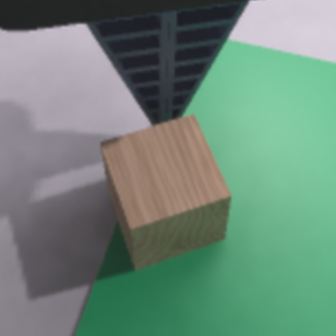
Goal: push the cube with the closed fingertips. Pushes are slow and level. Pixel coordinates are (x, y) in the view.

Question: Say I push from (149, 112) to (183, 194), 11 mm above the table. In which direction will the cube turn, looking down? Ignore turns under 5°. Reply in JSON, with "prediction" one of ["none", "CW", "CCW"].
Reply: {"prediction": "CW"}
